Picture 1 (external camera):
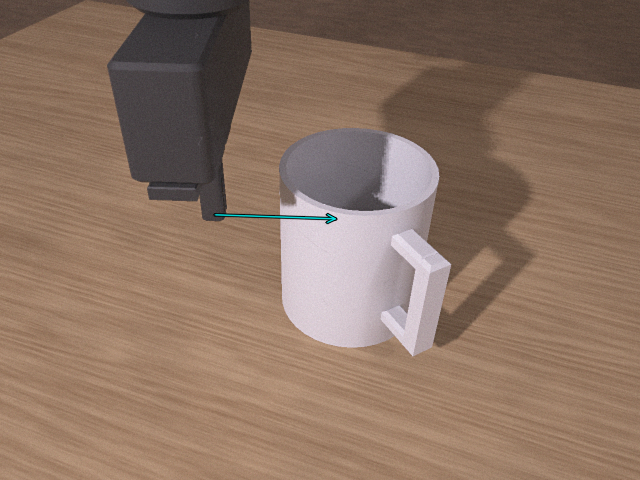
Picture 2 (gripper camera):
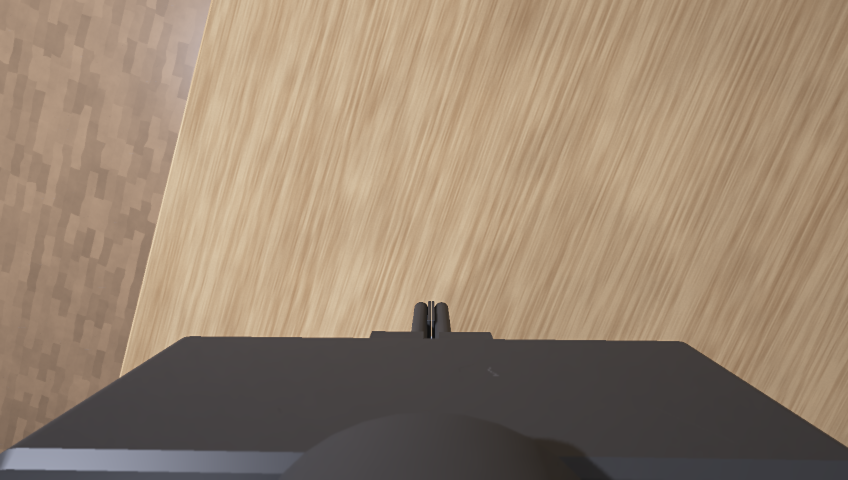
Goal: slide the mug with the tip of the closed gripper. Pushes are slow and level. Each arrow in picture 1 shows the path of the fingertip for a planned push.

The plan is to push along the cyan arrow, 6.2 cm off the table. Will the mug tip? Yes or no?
No

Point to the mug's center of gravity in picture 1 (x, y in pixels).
[358, 252]
